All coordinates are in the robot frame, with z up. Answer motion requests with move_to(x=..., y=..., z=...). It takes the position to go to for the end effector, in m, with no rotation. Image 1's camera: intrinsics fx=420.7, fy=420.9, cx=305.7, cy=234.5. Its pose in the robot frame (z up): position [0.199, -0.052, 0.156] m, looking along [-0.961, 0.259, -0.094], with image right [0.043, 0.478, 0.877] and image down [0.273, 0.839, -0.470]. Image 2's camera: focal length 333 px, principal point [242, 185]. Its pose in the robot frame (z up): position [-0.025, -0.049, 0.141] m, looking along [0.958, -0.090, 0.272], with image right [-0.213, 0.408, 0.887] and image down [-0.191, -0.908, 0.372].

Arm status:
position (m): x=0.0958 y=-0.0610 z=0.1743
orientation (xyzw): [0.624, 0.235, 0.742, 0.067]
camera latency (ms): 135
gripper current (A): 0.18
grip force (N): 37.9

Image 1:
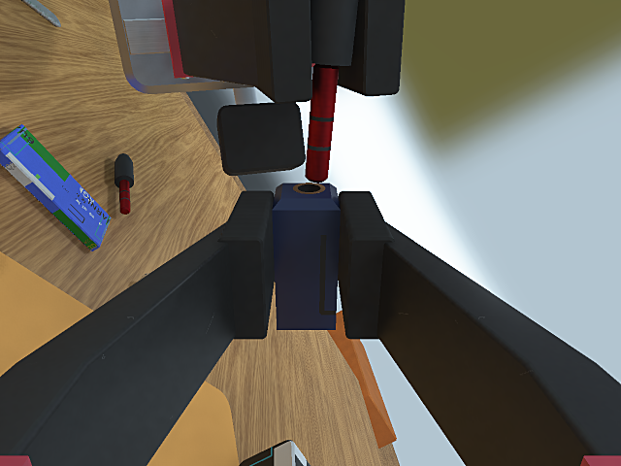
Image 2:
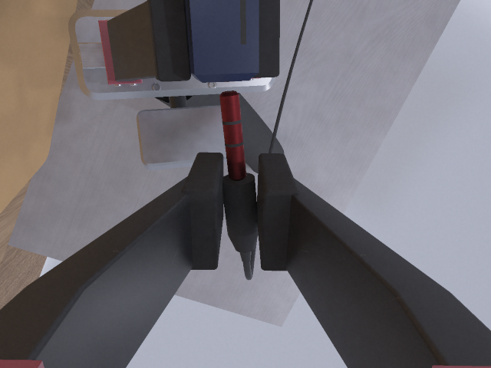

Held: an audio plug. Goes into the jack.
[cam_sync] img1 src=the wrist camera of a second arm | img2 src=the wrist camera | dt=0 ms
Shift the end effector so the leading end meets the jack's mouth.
move_to(x=0.0910, y=-0.0591, z=0.1714)
